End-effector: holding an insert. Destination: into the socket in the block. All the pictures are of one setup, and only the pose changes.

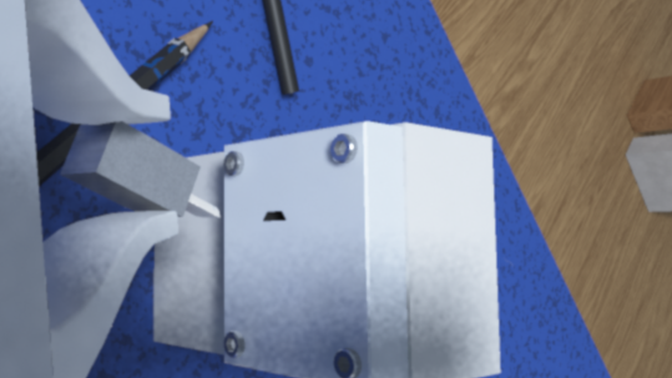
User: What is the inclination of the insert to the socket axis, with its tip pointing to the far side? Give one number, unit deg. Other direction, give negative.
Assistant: 0

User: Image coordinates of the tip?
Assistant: [211, 213]

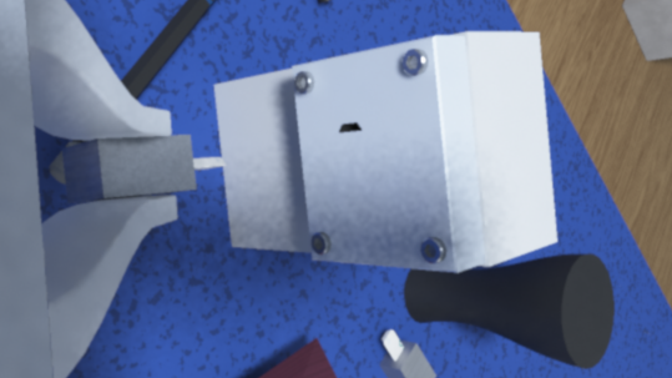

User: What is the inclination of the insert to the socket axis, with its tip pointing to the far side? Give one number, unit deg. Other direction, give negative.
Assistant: 0

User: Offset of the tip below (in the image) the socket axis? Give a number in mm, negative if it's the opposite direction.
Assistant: 4.5

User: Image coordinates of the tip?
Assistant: [216, 162]

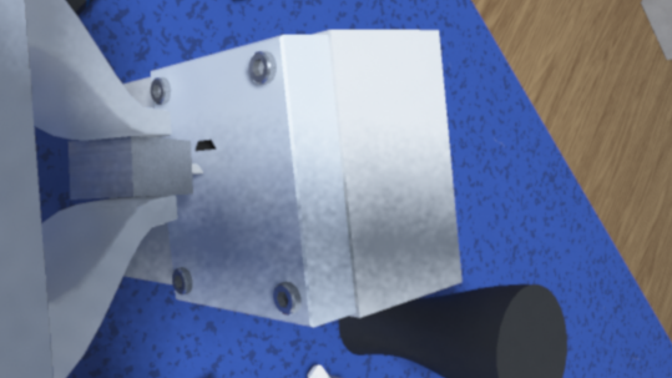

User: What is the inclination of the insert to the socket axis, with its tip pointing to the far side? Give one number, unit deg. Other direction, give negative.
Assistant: 25

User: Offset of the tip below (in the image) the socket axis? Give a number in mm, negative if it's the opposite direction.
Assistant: 5.1

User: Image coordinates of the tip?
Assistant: [190, 169]

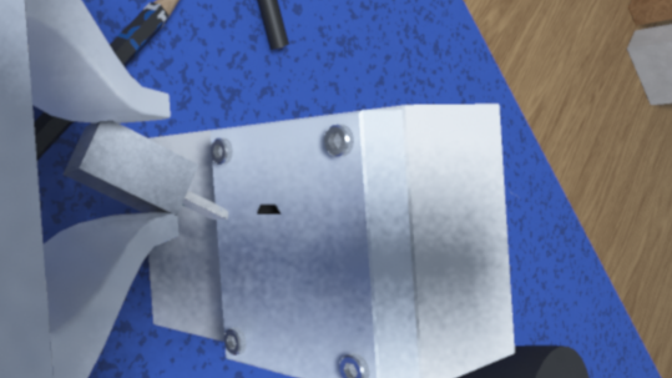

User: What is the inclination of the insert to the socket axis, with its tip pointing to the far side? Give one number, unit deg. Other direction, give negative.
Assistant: -13

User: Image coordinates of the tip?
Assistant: [222, 215]

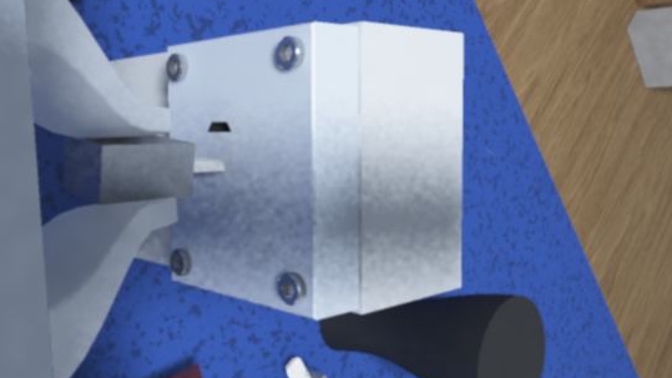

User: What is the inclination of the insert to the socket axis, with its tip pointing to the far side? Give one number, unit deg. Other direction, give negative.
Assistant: 0

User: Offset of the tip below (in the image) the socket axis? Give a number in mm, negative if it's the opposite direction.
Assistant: 8.1

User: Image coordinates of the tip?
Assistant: [216, 163]

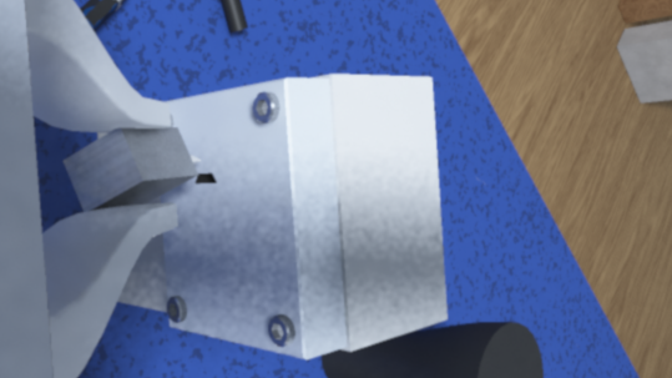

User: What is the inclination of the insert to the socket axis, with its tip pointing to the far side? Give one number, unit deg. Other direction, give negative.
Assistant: 25

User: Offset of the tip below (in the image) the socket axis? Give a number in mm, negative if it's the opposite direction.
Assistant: -3.6

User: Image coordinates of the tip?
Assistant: [187, 164]

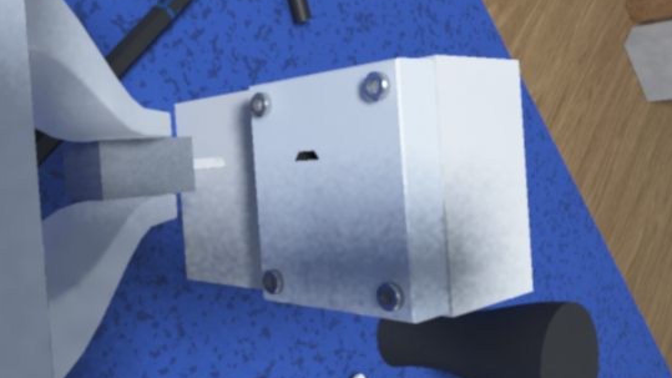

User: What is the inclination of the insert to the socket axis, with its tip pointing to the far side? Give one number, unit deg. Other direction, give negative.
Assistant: 0

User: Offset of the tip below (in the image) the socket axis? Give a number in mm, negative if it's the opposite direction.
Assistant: 0.0

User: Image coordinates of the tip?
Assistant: [216, 162]

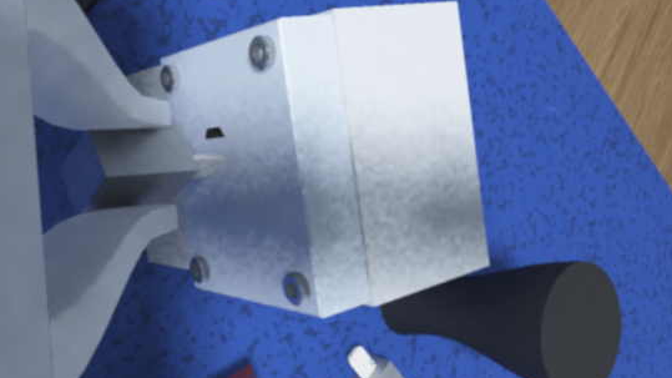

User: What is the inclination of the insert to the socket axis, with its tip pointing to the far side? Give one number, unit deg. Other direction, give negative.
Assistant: 7

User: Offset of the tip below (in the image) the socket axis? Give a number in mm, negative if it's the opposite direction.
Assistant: 6.8

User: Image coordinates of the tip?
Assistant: [216, 163]
